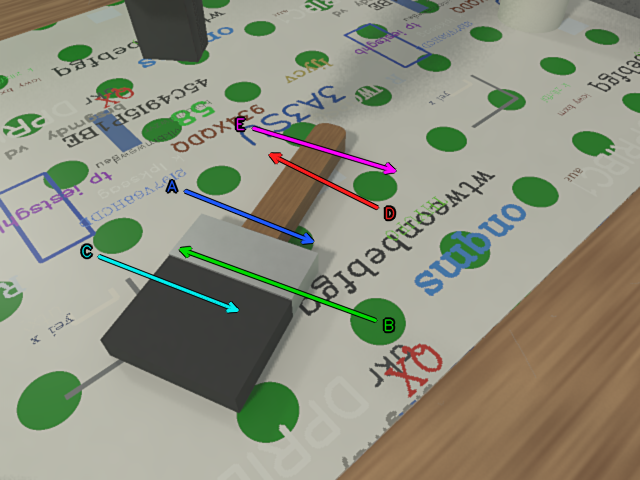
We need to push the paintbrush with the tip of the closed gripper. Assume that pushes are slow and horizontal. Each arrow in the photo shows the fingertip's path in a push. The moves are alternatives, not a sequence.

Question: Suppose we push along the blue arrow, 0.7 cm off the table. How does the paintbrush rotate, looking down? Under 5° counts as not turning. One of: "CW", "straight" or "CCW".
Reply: CW

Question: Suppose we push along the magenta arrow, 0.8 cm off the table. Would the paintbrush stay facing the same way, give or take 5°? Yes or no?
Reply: No
